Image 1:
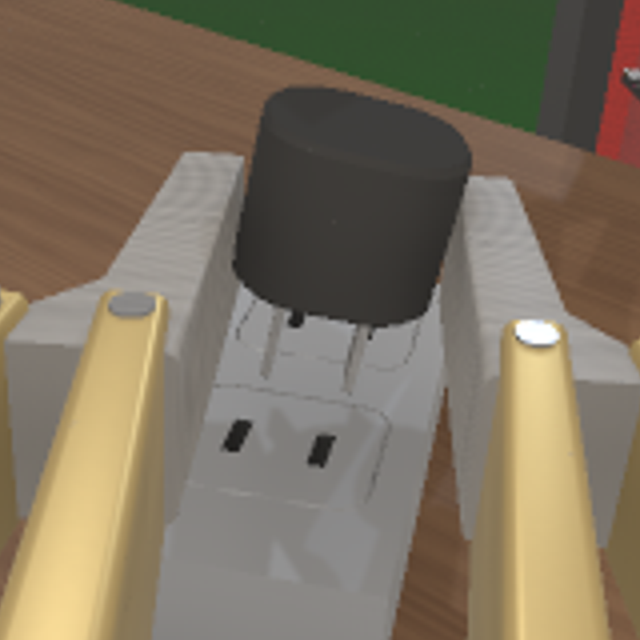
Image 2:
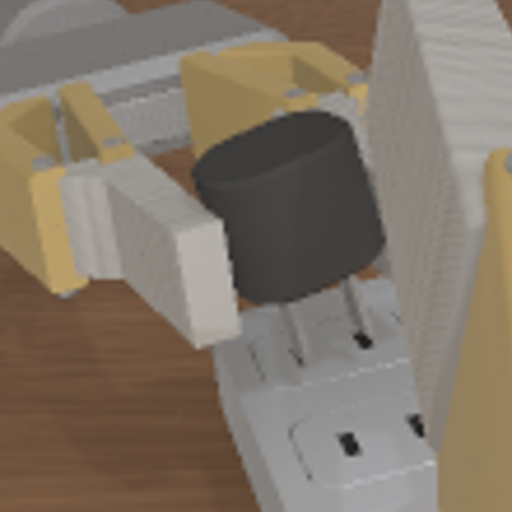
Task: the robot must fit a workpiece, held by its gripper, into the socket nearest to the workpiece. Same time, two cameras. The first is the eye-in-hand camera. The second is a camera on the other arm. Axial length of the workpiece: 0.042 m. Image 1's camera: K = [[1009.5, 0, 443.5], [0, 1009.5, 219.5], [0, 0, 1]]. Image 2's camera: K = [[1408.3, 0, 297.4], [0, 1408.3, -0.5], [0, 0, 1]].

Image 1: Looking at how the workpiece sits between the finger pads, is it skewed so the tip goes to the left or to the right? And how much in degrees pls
Left, 9°
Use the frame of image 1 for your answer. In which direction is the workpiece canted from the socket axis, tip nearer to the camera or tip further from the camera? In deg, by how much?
Further, 1°
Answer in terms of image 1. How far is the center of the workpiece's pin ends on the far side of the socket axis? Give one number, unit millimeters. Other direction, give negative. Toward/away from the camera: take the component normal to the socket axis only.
10
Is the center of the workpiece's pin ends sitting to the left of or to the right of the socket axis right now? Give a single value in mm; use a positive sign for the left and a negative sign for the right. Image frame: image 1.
-4
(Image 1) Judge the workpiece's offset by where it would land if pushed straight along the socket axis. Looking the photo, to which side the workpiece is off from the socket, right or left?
Right
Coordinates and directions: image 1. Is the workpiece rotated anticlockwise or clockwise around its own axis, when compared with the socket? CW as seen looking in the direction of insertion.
Anticlockwise
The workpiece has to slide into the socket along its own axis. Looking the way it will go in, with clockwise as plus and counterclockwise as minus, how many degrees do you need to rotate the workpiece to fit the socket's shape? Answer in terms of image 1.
+10°
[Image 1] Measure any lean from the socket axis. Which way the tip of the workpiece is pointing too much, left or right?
It points too much to the left.
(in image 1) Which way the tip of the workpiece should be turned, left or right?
It should be turned to the right.
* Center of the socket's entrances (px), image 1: (279, 442)
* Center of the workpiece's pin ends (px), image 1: (307, 374)
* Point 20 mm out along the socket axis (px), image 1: (285, 326)
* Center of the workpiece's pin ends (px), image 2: (334, 345)
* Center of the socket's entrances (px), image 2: (332, 347)
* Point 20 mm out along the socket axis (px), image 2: (317, 253)
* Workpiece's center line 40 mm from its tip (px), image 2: (273, 155)
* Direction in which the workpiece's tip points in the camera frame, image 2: [0.28, 0.92, 0.26]
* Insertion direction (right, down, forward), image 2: [0.15, 0.96, 0.22]
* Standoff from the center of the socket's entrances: 6 mm
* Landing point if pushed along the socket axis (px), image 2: (339, 372)
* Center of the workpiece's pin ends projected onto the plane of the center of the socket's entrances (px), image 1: (305, 404)
